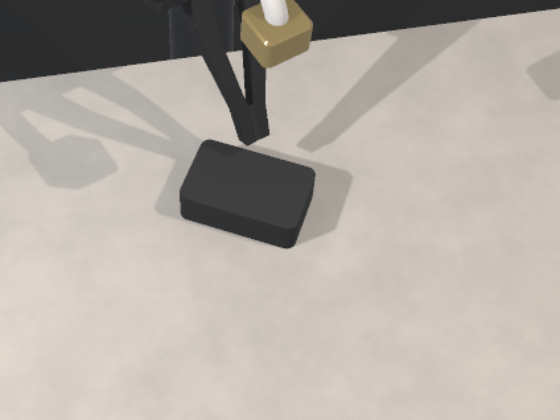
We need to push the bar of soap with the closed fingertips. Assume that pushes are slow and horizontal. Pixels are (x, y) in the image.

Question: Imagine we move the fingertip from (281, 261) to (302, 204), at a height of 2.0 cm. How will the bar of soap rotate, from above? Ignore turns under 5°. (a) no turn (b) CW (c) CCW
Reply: c
